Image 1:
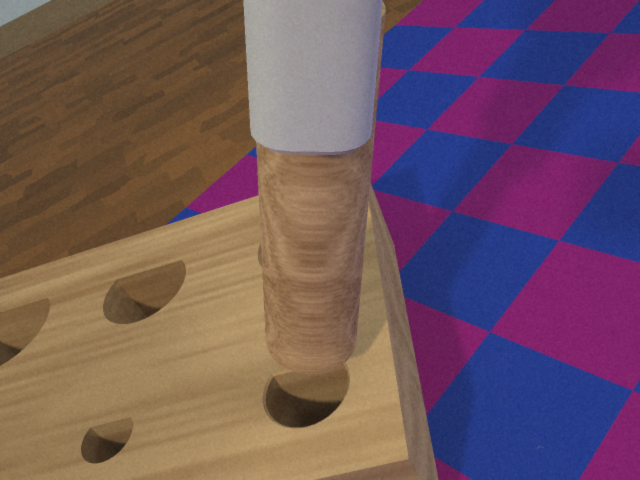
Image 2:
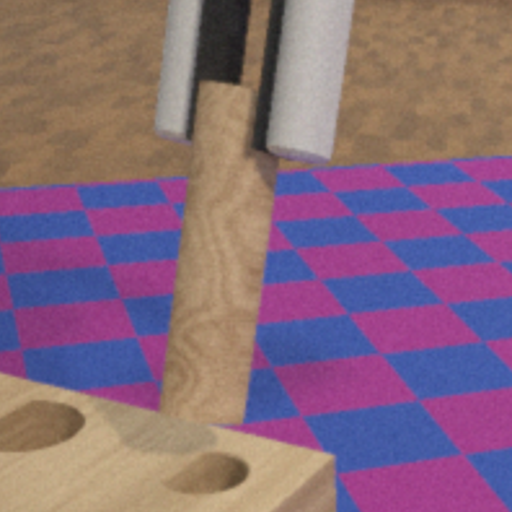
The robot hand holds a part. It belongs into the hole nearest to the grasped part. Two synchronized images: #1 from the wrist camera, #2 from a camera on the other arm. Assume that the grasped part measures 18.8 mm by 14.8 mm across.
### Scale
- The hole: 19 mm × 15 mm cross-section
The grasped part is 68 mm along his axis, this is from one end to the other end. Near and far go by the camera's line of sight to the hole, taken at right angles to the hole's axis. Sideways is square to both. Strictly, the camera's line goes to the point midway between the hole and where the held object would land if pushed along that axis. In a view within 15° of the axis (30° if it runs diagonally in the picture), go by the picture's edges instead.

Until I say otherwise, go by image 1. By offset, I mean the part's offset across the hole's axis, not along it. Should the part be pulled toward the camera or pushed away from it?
pulled
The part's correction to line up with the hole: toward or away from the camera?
Toward
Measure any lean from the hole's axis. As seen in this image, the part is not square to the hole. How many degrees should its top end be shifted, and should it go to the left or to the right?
20 degrees, to the left
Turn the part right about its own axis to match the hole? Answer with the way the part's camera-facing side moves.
yes
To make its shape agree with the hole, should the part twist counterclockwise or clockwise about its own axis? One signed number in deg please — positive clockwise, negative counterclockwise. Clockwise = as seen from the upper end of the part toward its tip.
-2
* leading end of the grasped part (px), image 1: [310, 337]
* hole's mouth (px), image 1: [305, 386]
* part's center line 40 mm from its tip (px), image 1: [314, 177]
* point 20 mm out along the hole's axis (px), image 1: [269, 328]
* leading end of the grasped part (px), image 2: [200, 416]
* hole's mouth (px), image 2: [204, 471]
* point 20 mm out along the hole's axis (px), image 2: [197, 388]
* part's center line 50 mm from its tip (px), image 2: [230, 183]
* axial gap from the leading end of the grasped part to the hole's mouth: 10 mm
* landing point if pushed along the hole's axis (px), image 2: [203, 458]
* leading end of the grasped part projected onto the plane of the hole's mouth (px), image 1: [327, 367]
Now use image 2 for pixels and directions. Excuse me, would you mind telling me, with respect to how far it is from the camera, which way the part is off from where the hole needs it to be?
Too far from the camera
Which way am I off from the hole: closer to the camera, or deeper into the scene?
Deeper into the scene.
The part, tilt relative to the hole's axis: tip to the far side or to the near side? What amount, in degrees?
near side, 18°
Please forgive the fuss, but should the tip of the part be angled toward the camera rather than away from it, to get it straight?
No
